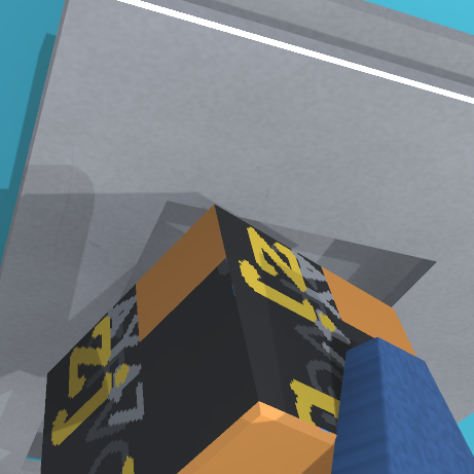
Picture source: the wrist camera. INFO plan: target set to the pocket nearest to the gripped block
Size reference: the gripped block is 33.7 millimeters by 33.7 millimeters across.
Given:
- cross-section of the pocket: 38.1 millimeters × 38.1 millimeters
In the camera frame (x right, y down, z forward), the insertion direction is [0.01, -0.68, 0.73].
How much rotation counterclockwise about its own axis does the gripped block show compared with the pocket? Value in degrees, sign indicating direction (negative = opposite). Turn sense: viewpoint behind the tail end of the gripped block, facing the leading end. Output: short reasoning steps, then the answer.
Across its leading end, its midline runs from (151,406) to (306,260)
Matched to the pocket, that would run from (191,414) to (265,246)
So it's rolled about 23° clockwise
=> -23
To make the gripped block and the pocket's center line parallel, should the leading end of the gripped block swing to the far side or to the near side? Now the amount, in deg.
14 deg to the near side
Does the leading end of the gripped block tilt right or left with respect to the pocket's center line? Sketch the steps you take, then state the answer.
Leading end at (225,336)
10 mm back along its center line: (238,400)
If it were straight, that would be at (223,411)
The difference has a component of 15.0 px right
At about 7.99 px/mm, that's 15.0 / 7.99 = 1.9 mm
Its tail end leans asin(1.9 / 10) = 11° that way, so its leading end points left
=> left
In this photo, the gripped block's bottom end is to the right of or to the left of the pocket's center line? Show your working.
Leading end at (225,336), pocket at (256,303)
Gap along the axis ≈ 6.8 mm
Pushed straight in, it lands at (227,291)
Its miss has a component of 29.3 px left
Scale that way ≈ 6.89 px/mm
Offset = 29.3 / 6.89 = 4.3 mm
=> left
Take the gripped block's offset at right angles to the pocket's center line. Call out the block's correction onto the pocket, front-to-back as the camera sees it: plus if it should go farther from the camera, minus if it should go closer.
+3.2 mm
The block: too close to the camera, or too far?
Too close
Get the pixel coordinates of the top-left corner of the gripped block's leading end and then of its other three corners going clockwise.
(213,206), (386,306), (235,438), (54,368)
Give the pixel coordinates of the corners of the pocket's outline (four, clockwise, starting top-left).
(167,200), (437,261), (321,377), (100,338)
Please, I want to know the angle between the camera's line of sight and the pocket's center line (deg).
61
